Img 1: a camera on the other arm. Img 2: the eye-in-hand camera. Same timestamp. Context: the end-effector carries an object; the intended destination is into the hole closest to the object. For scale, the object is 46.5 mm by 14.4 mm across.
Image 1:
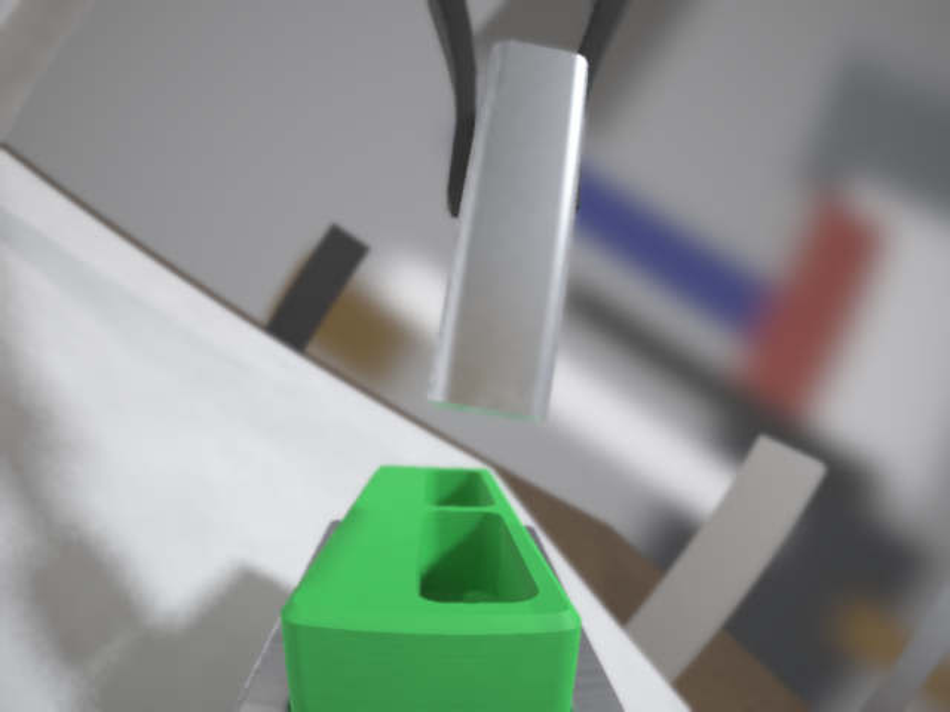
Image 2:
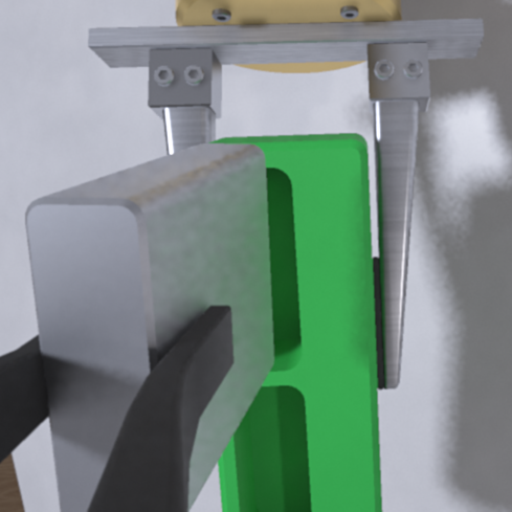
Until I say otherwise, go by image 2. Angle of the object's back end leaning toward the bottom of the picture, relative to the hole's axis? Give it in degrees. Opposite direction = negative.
1.9

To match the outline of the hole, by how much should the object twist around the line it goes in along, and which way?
Anticlockwise, 1.7°.

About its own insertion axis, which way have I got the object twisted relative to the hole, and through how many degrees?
Clockwise, through 1.7 degrees.

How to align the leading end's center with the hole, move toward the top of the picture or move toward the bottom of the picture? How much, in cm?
down, 1.00 cm

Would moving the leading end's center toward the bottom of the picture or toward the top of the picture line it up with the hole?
down

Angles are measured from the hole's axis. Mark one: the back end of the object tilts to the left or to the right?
left

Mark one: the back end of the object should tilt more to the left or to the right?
right

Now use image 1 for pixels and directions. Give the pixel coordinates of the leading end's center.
(477, 410)

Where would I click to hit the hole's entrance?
(467, 545)

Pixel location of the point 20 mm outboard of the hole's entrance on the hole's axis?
(471, 439)

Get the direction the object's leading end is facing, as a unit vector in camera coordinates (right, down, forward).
[-0.16, 0.98, -0.09]

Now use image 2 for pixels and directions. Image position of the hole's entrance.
(258, 272)

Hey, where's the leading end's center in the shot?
(234, 260)

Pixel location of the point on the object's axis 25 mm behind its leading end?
(185, 307)

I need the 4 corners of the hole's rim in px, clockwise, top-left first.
(211, 169), (291, 166), (303, 370), (228, 374)

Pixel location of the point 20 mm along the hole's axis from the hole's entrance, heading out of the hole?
(243, 299)

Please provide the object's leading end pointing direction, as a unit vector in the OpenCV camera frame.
[0.06, -0.20, 0.98]

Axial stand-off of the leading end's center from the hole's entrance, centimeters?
2.59 cm

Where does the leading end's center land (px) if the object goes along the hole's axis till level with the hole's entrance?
(256, 231)

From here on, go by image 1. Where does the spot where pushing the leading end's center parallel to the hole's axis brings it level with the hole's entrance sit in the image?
(471, 564)

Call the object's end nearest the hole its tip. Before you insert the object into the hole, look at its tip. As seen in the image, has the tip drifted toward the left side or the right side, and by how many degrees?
The left side, 7.0 degrees

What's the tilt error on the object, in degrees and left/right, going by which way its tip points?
7.0° left
